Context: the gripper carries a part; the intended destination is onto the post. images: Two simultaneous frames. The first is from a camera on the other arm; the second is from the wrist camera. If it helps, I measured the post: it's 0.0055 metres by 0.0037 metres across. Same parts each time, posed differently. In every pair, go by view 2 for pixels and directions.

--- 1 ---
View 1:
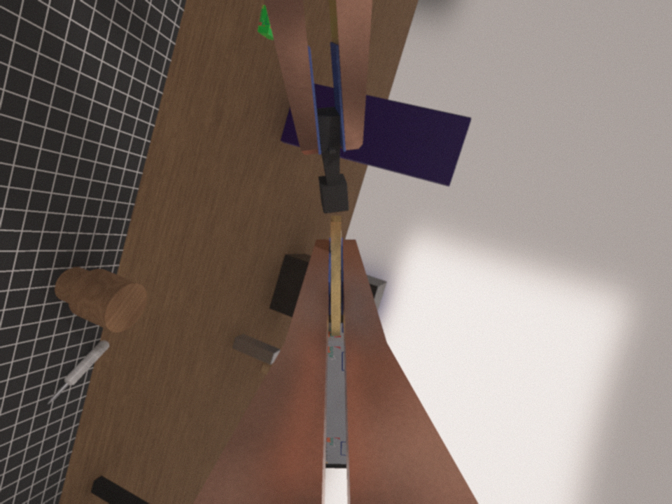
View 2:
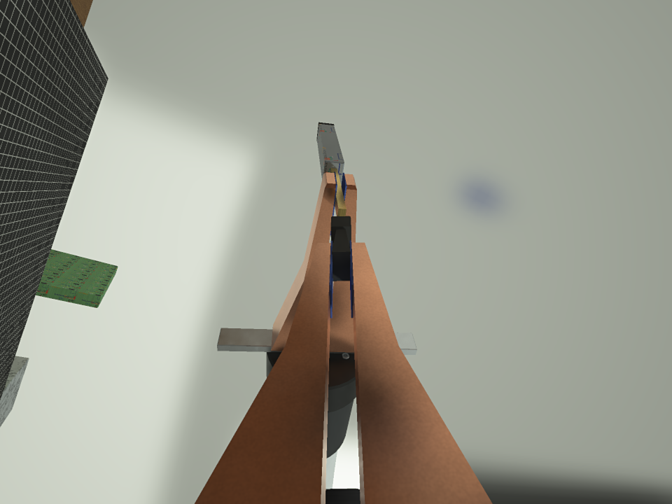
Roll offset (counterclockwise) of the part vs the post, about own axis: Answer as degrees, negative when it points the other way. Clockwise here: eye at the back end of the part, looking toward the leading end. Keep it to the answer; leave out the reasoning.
8

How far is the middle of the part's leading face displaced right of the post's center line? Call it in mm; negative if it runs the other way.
-1

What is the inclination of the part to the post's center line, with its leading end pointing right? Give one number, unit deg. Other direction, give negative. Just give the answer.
5

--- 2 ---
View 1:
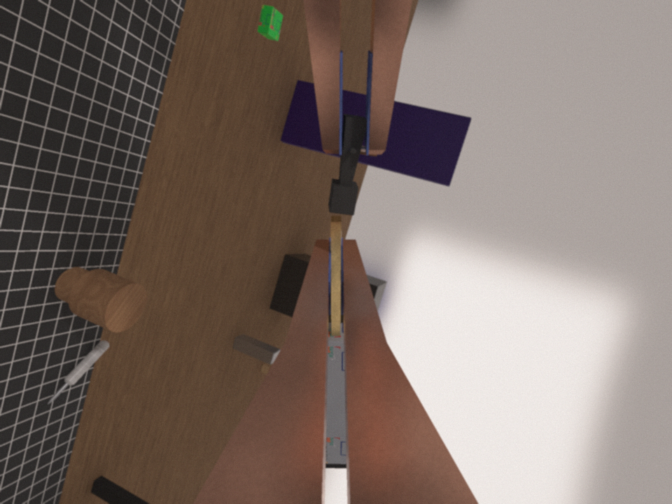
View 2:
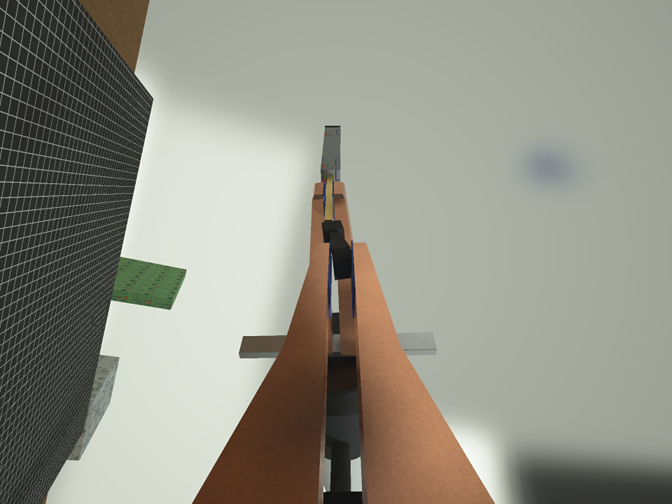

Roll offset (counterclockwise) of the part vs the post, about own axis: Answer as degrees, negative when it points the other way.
4

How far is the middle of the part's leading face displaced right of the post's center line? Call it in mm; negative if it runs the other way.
2

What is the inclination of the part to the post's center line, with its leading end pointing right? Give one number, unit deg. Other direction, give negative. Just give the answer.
-8

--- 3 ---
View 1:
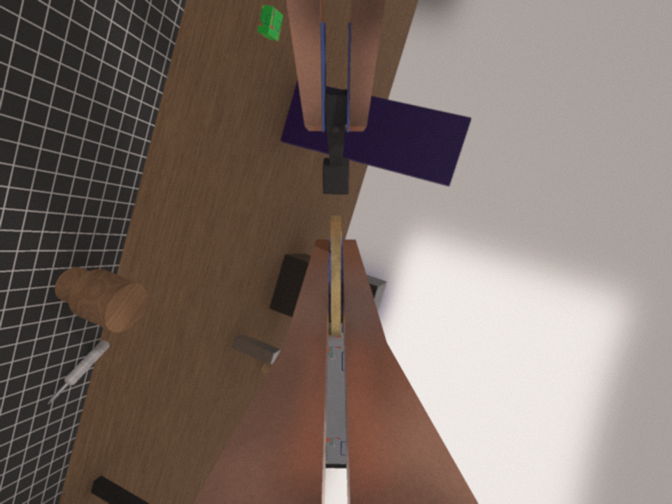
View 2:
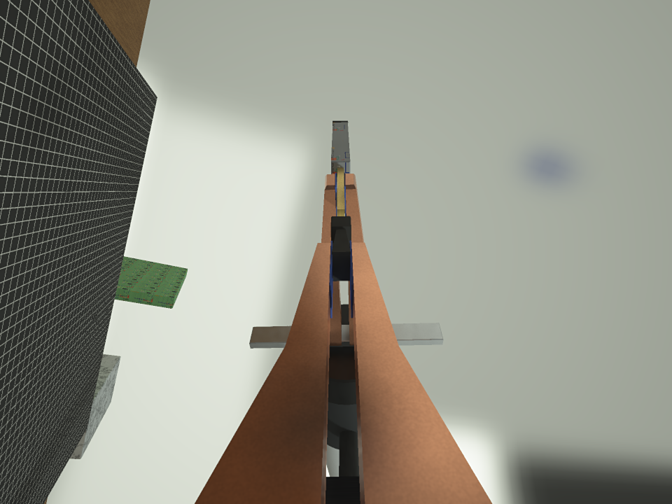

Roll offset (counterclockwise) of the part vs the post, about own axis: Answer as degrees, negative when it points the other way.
0

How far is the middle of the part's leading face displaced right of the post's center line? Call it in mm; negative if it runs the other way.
0

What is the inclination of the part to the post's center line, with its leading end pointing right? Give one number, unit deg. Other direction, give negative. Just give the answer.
0

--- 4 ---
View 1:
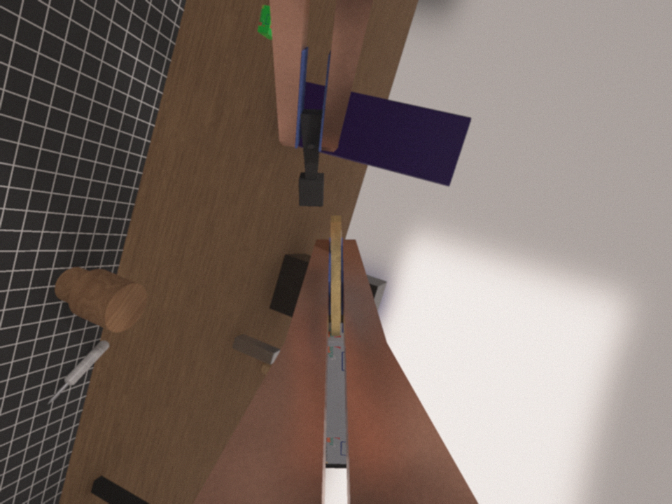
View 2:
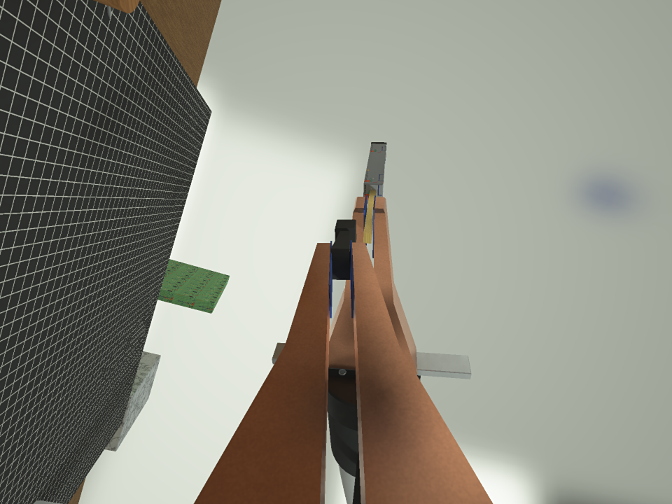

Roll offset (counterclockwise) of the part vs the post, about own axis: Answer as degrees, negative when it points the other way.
2

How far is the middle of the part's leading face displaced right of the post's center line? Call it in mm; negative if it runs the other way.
-10

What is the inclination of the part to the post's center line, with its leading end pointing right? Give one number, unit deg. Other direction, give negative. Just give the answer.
-1

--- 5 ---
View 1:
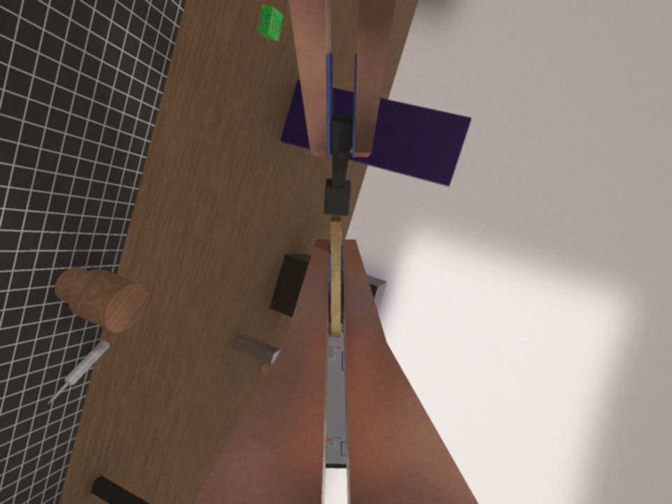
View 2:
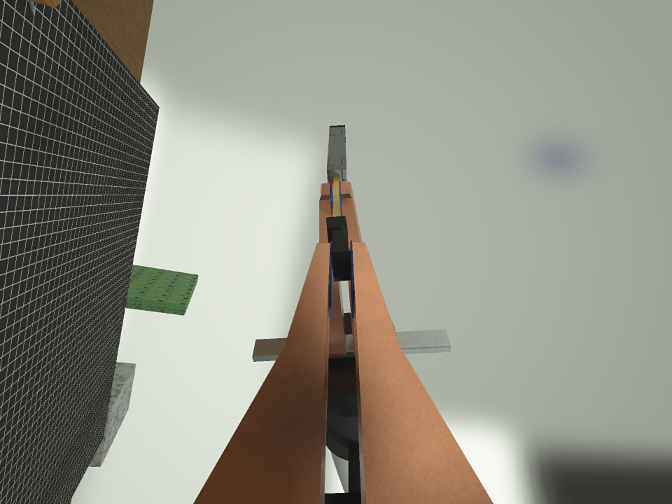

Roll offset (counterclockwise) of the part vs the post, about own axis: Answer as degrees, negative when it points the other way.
1

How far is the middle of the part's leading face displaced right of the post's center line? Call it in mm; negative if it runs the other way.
0

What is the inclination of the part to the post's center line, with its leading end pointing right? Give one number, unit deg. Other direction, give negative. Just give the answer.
-4

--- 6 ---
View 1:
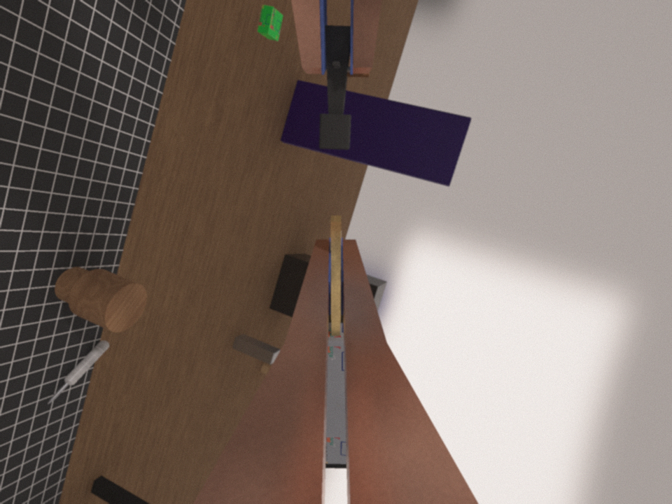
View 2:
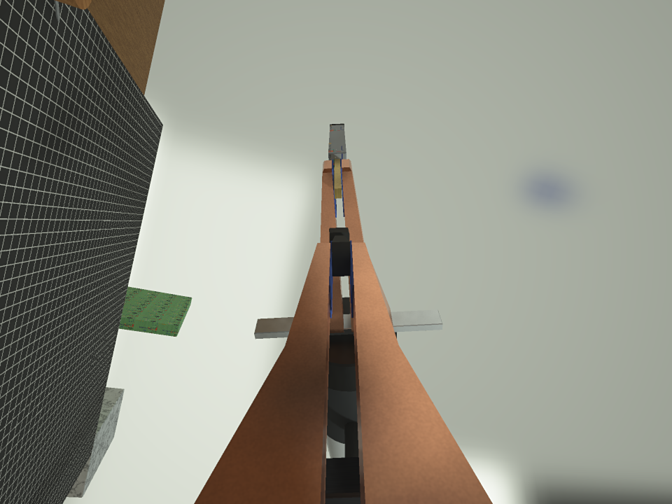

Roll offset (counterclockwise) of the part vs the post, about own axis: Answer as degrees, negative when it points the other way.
-2

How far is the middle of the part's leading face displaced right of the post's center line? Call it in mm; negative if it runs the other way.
0

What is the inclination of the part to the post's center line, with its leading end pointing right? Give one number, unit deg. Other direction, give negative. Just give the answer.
-1
